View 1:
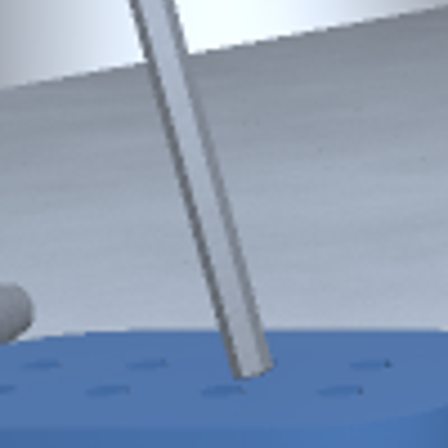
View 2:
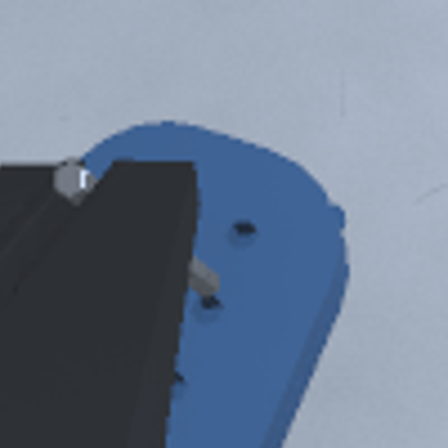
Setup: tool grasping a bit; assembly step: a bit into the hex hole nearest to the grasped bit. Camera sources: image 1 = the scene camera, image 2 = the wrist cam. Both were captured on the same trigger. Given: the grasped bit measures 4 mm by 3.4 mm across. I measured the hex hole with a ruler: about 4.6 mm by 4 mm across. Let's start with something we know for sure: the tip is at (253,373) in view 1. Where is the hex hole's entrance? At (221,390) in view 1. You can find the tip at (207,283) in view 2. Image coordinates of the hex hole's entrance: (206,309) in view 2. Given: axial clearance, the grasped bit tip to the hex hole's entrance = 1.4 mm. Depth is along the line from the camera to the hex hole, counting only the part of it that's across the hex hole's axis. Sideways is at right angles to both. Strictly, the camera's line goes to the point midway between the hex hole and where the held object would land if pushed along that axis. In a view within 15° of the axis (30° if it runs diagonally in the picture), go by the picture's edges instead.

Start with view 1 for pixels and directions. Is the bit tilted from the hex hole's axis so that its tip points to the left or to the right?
right
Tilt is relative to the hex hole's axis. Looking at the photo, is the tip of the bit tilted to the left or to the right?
To the right.
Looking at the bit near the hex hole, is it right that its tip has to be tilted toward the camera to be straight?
No
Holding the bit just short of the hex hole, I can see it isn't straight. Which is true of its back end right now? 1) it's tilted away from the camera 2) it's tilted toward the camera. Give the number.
1
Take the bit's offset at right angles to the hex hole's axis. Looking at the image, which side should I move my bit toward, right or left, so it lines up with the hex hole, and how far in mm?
Left, 3.1 mm
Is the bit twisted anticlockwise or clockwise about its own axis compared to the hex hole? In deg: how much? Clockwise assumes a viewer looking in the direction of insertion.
Hard to tell from this view: somewhere between 7° anticlockwise and 43° anticlockwise. I'd look again from closer, or from another side.
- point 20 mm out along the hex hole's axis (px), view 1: (204,176)
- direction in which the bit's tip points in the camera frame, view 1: [0.26, 0.92, 0.30]
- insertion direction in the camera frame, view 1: [0.07, 0.94, 0.34]
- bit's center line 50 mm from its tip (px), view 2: (73,182)
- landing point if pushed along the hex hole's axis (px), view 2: (209,288)
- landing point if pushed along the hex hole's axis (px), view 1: (254,388)
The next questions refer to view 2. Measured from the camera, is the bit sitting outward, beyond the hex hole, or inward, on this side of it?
Outward
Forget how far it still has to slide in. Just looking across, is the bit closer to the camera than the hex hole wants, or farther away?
farther away
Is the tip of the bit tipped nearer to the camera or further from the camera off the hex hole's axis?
further
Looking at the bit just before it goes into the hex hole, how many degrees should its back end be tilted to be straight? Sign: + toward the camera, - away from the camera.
-8°
